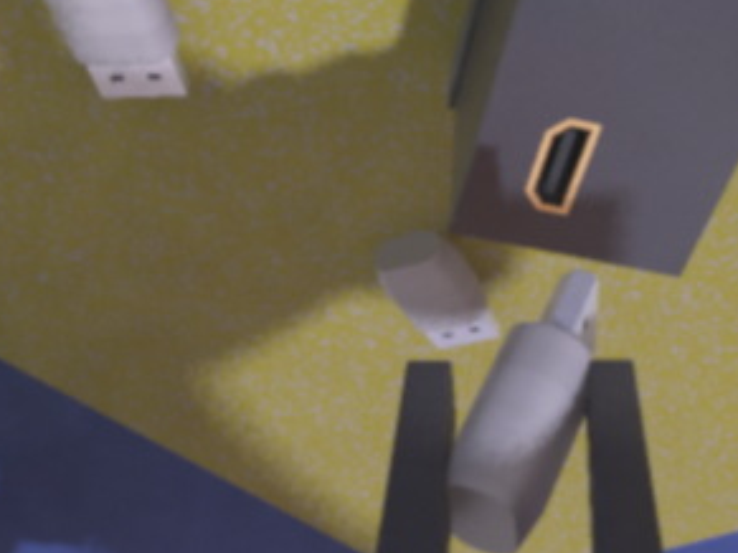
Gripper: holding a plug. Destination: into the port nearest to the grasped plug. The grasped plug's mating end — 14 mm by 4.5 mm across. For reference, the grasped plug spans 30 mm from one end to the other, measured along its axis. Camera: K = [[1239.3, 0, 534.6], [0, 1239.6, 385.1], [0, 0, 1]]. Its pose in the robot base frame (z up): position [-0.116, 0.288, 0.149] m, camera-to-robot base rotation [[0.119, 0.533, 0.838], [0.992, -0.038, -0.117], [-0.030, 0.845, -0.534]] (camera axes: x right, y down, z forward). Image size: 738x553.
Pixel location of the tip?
(579, 306)
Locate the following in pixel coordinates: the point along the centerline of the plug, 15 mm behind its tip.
(532, 409)
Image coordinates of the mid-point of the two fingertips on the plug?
(520, 390)
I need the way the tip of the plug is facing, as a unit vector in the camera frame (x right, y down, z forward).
[0.36, -0.78, 0.51]
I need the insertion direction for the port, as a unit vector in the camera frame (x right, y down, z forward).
[0.00, -0.77, 0.64]
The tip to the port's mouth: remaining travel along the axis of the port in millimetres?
32 mm
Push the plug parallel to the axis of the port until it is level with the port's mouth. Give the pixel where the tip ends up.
(572, 131)
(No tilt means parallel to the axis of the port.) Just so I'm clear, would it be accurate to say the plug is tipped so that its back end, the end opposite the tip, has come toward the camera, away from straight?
No
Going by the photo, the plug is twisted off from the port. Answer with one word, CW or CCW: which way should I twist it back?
CW
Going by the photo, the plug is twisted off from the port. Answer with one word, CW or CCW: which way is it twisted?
CCW
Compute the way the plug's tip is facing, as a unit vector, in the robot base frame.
[0.05, 0.33, -0.94]
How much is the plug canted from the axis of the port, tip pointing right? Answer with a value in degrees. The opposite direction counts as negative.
21.7
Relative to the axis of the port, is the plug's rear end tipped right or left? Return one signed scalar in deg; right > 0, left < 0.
-21.7
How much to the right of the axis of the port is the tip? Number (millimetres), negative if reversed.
2
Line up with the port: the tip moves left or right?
left
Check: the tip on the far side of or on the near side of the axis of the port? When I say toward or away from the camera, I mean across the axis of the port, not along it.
near side
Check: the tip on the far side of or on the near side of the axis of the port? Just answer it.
near side
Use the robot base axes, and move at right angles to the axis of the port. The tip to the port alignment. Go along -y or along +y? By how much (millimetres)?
-y, 2 mm
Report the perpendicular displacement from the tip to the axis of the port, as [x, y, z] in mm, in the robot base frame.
[5.8, -2.3, 0.8]
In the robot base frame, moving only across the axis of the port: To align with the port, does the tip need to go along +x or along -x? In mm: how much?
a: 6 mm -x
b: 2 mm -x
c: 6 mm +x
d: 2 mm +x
c
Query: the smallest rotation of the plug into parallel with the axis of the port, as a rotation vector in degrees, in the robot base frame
[-22, -4, -2]
